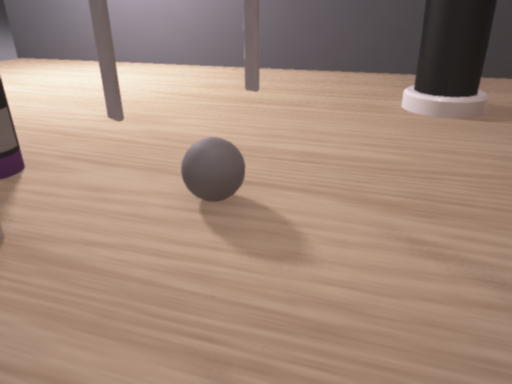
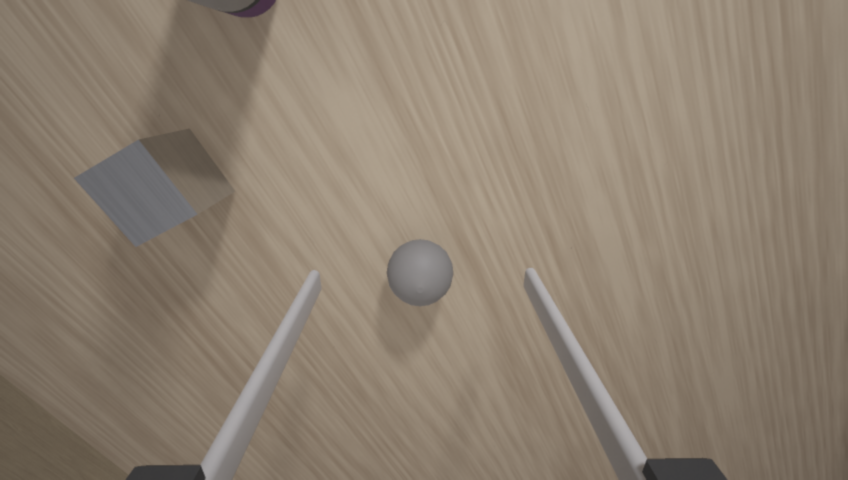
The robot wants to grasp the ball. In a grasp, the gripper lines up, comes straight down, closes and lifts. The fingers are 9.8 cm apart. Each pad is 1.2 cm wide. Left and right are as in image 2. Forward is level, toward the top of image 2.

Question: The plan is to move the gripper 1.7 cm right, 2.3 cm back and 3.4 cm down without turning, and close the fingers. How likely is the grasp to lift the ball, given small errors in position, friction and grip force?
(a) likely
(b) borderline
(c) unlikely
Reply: b
